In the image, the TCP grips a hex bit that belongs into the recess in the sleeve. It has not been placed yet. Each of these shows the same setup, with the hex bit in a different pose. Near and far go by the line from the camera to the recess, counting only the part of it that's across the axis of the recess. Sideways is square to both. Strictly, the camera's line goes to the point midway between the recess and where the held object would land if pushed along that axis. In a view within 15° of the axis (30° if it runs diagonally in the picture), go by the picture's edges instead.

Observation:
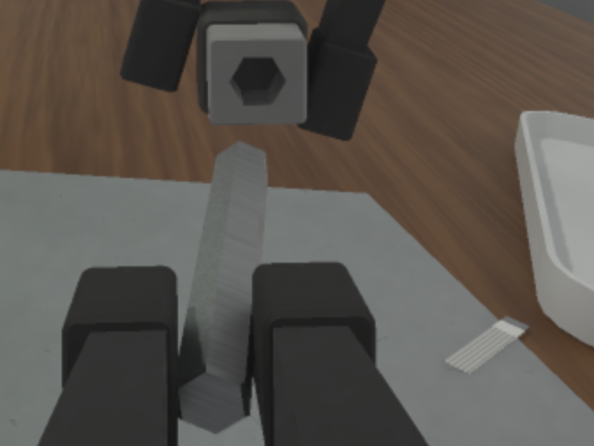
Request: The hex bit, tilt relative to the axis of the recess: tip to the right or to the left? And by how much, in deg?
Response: 8 degrees right

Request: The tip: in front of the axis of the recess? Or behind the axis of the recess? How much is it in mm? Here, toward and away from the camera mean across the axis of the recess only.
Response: 7.3 mm behind

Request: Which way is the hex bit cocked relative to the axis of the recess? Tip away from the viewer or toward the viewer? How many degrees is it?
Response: 6 degrees toward

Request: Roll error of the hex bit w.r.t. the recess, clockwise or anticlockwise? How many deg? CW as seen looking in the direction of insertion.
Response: 23 degrees clockwise
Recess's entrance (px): (257, 81)
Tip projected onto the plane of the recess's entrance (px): (237, 136)

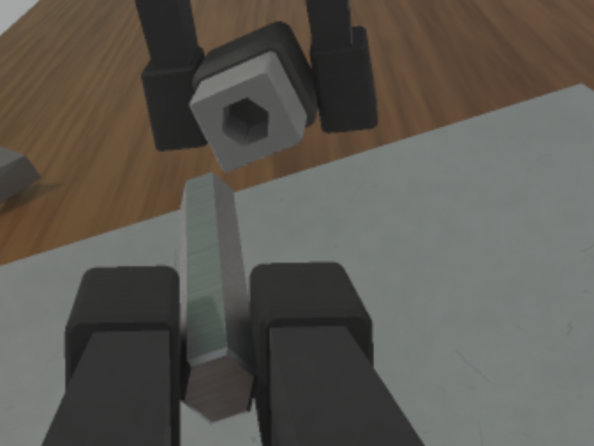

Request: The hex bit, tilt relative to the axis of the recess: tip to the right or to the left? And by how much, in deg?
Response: 9 degrees left

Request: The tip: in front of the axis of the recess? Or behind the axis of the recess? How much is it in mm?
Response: 2.4 mm behind

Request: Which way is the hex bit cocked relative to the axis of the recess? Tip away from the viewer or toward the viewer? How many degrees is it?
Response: 8 degrees away

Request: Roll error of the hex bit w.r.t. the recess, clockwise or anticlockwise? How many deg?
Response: 8 degrees clockwise
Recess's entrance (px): (245, 122)
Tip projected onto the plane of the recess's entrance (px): (231, 132)

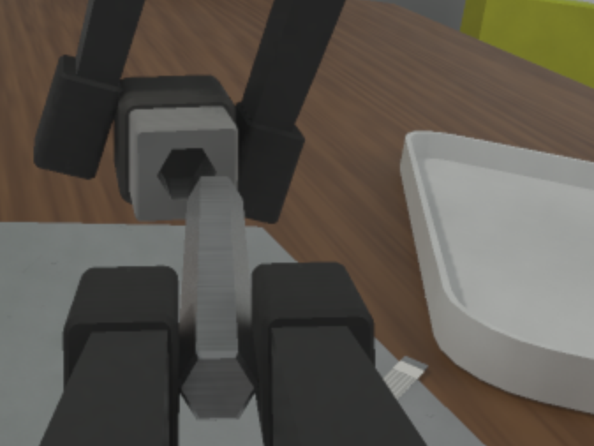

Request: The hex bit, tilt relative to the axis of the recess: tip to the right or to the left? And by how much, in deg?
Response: 8 degrees right

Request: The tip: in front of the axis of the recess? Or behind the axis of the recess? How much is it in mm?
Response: 3.6 mm behind

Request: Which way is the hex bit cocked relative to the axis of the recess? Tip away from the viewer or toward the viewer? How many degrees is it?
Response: 4 degrees away

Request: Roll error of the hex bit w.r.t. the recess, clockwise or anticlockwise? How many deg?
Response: 1 degree anticlockwise
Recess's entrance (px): (186, 174)
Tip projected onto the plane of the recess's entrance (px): (211, 190)

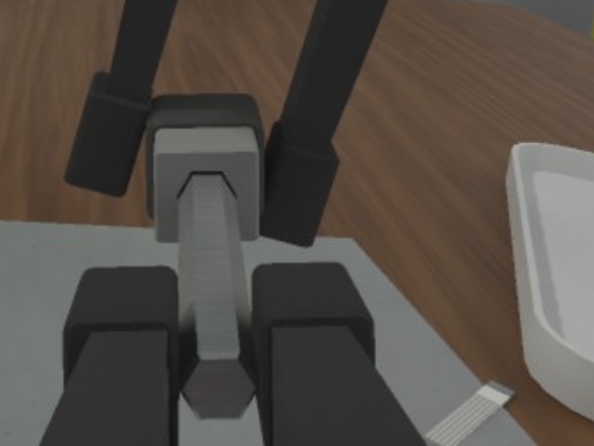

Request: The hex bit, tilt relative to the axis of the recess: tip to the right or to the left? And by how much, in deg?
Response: 0 degrees

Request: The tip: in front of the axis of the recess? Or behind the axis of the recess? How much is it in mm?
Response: 0.0 mm

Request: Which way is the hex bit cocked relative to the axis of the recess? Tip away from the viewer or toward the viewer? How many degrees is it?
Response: 0 degrees

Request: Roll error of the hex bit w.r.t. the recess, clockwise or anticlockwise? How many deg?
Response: 0 degrees
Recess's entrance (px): (206, 196)
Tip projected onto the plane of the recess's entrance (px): (206, 196)

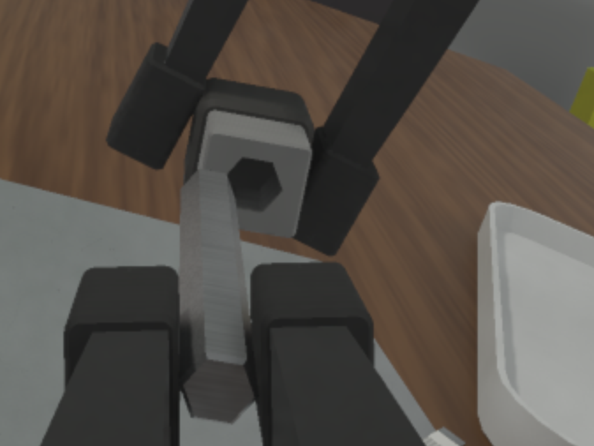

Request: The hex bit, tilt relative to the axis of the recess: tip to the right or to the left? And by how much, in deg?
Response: 1 degree left

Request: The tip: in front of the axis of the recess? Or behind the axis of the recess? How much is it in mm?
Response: 0.4 mm behind

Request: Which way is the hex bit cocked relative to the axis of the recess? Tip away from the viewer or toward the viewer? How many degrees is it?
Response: 1 degree toward

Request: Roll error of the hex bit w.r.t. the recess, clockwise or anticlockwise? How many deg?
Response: 1 degree clockwise
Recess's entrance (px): (252, 185)
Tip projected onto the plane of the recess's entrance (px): (207, 191)

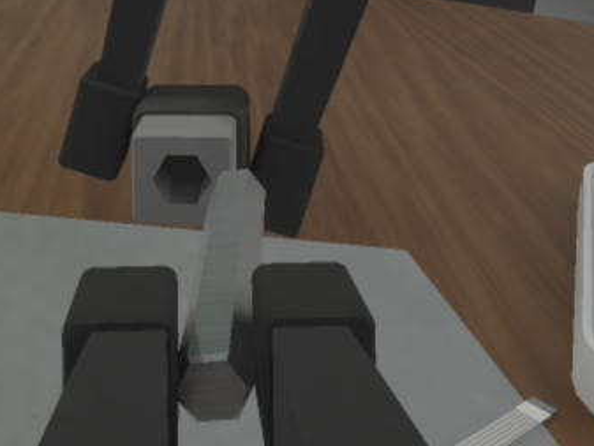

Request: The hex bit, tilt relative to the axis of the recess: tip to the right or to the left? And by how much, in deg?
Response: 1 degree left

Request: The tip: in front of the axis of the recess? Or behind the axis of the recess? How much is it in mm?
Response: 1.8 mm in front

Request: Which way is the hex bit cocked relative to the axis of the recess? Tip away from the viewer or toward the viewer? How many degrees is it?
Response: 2 degrees toward

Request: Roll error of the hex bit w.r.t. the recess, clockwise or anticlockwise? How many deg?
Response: 7 degrees anticlockwise
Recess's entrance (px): (181, 180)
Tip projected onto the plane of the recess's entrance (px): (239, 180)

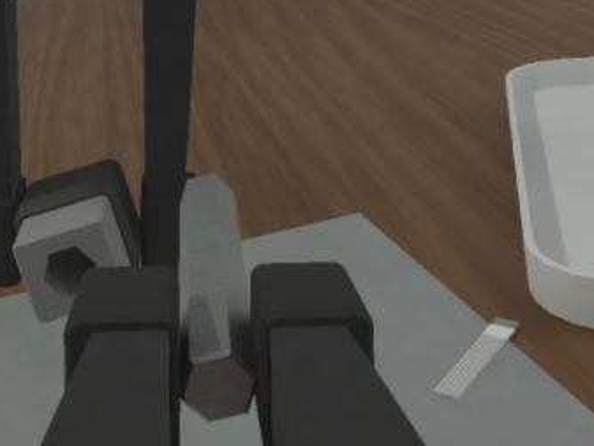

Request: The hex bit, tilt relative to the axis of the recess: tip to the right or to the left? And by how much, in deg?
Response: 0 degrees

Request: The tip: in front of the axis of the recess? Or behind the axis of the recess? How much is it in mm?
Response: 18.2 mm in front

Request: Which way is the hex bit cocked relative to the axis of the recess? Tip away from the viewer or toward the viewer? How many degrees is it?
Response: 0 degrees

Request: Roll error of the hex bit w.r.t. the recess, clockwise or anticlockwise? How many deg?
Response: 3 degrees clockwise
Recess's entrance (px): (69, 272)
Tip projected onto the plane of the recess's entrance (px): (204, 164)

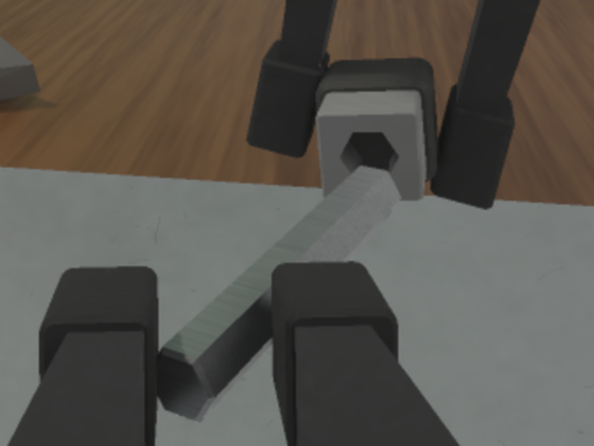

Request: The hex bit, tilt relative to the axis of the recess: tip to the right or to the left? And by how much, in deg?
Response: 16 degrees right

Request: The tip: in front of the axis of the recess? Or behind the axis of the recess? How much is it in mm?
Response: 0.0 mm

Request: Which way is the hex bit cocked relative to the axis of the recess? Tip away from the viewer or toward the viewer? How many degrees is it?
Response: 6 degrees toward

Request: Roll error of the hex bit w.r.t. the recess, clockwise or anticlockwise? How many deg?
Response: 5 degrees clockwise
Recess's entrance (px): (369, 157)
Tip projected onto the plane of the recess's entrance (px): (381, 160)
